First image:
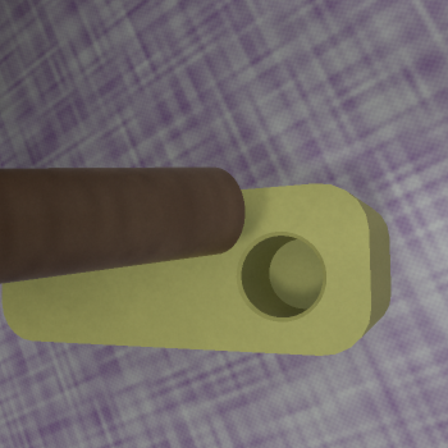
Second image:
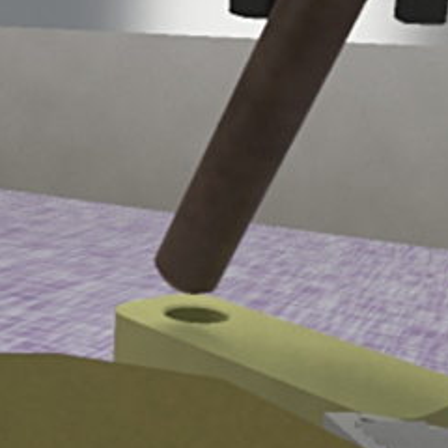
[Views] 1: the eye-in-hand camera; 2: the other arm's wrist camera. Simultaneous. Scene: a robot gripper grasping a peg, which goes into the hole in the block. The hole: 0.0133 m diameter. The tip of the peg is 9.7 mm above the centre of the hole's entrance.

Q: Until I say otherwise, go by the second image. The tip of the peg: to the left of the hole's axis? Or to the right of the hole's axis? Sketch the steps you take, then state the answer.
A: Tip at (182, 279), hole at (196, 313)
Gap along the axis ≈ 9.7 mm
Pushed straight in, it lands at (178, 328)
Its miss has a component of 16.8 px to the left
Scale that way ≈ 5.03 px/mm
Offset = 16.8 / 5.03 = 3.3 mm
Answer: left

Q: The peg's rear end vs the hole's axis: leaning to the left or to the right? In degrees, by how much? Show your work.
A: Tip at (182, 279)
50 mm back along its center line: (304, 34)
If it were straight, that would be at (199, 3)
The difference has a component of 103.1 px to the right
At about 5.91 px/mm, that's 103.1 / 5.91 = 17.4 mm
Its rear end leans asin(17.4 / 50) = 20° that way, so its tip points to the left
Answer: 20° right

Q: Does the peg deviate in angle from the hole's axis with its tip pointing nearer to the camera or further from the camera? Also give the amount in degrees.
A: 15° further

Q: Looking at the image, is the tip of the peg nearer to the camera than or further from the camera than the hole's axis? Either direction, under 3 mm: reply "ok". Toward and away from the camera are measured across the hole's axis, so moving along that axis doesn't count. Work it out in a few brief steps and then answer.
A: The second image: tip at (182, 279), hole at (196, 313)
The first image: tip at (220, 210), hole at (279, 276)
Let g be the gap along the axis, d the offset away from the second image's camera, and s the offset to the right in the second image
s ≈ -3.3 mm
In the second image it looks 6.1 mm out along the axis: 0.96 g + 0.28 d = 6.1
In the first image it looks -11.0 mm across the axis (down is positive): 0.76 d + 0.65 s = -11.0
Solving: g = 9.8 mm, d = -11.7 mm
Answer: nearer
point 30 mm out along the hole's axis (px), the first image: (213, 285)
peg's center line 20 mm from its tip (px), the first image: (112, 218)
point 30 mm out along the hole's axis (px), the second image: (206, 167)
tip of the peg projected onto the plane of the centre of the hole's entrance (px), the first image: (241, 214)

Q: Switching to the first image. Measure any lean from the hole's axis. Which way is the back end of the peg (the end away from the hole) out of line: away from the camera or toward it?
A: Away from the camera
